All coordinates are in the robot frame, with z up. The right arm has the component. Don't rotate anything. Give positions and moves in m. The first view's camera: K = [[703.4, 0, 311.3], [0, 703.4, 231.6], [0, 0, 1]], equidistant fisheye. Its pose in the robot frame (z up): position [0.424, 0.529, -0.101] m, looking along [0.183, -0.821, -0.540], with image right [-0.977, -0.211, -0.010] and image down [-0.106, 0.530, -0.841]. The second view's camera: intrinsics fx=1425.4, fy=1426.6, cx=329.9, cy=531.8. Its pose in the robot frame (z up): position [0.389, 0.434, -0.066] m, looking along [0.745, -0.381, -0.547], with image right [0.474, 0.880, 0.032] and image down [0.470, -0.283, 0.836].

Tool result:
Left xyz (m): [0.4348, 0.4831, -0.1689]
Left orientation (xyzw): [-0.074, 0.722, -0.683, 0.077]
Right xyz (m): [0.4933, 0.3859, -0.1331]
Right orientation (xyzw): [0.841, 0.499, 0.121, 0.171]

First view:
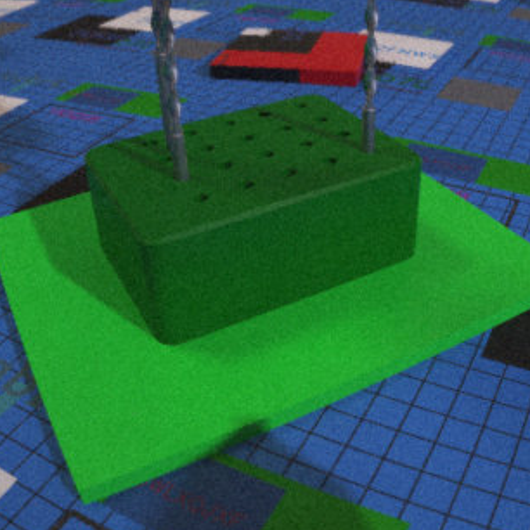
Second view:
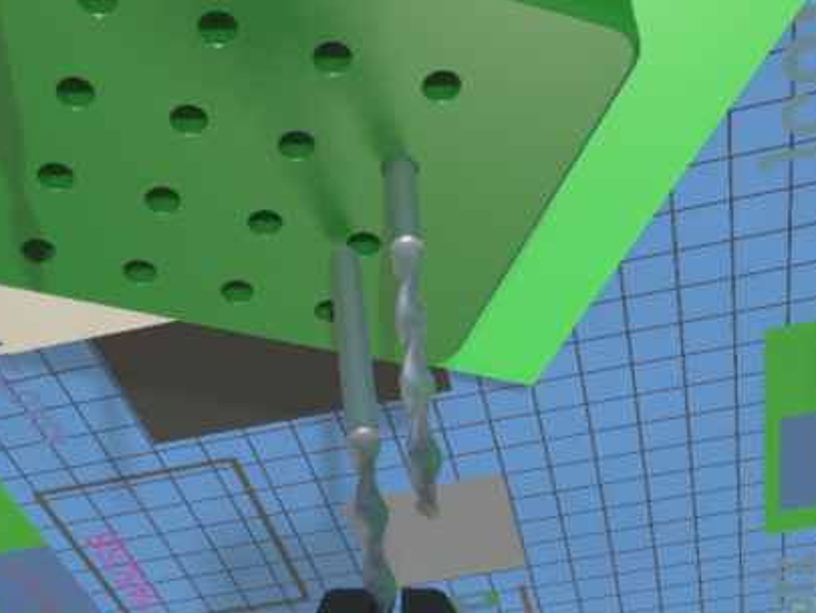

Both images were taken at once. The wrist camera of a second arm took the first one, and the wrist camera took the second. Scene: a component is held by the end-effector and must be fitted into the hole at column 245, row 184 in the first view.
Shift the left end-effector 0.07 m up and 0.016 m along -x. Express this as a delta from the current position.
[-0.0160, 0.0000, 0.0700]
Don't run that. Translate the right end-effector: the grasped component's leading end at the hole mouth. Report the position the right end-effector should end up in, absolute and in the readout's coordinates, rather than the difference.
[0.4713, 0.3964, -0.1354]
